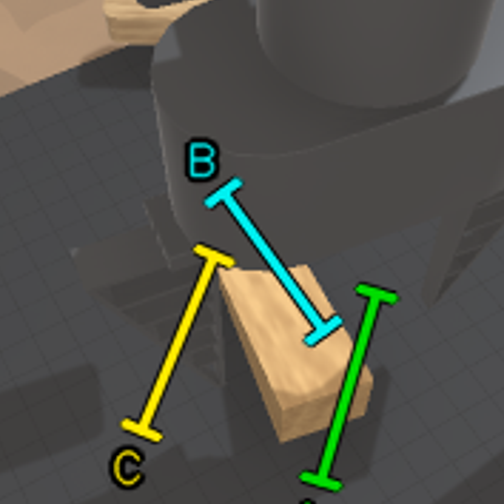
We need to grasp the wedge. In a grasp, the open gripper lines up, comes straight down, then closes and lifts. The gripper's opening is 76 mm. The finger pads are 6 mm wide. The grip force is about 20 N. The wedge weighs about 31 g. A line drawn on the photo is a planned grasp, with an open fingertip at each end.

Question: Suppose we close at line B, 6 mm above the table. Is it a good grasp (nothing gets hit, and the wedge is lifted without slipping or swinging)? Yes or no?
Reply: No
